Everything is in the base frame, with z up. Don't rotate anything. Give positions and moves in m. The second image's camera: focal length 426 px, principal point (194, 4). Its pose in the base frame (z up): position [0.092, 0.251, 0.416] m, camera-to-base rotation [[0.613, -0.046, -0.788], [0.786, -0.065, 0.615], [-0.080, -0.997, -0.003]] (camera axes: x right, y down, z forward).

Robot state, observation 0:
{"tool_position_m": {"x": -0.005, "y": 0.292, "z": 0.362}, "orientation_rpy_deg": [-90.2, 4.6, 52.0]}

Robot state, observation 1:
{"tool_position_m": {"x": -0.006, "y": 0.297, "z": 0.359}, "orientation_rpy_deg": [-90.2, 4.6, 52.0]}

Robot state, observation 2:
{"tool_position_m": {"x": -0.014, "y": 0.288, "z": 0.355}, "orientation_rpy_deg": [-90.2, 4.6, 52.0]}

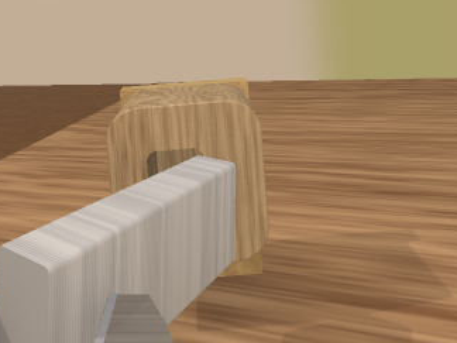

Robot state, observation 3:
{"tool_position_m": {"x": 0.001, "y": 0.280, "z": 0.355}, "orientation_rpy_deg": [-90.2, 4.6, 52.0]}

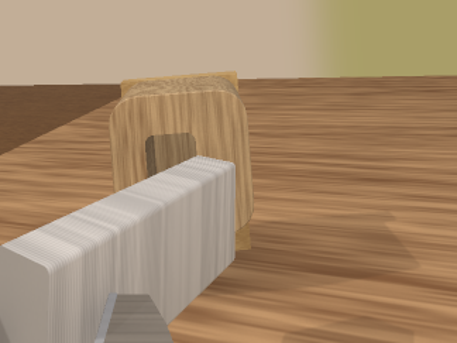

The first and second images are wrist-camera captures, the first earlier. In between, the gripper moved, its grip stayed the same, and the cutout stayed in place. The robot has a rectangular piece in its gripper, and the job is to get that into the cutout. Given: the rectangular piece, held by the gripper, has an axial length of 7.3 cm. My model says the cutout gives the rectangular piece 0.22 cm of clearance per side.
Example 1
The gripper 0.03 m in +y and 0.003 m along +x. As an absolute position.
{"x": 0.004, "y": 0.310, "z": 0.355}

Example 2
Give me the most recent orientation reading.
[-90.2, 4.6, 52.0]

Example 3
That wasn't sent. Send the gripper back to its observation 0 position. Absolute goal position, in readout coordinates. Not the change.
{"x": -0.005, "y": 0.292, "z": 0.362}
